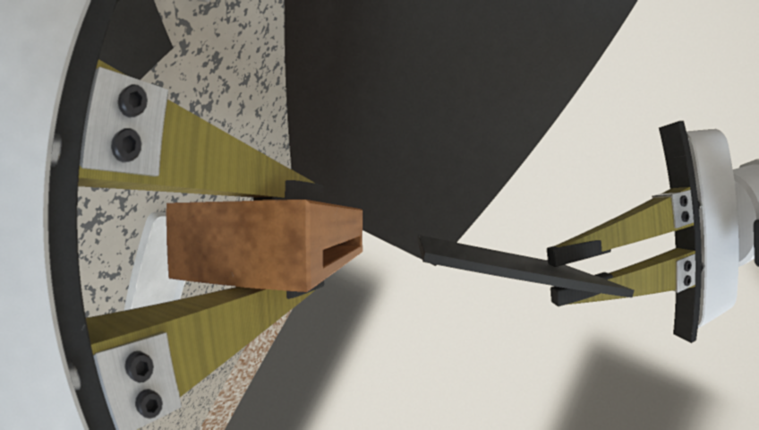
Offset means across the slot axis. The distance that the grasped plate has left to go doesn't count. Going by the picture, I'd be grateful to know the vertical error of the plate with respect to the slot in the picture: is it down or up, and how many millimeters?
Up, 1 mm

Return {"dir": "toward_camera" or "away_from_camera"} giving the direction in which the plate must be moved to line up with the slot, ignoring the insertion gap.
{"dir": "toward_camera"}

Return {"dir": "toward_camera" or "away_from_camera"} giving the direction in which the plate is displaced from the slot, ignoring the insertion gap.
{"dir": "away_from_camera"}

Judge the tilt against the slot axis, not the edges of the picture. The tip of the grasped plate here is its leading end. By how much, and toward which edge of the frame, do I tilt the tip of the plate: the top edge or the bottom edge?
11.2° toward the bottom edge

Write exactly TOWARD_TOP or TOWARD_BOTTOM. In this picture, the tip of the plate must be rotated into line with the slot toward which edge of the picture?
TOWARD_BOTTOM

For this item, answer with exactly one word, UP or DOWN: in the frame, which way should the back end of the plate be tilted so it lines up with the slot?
UP
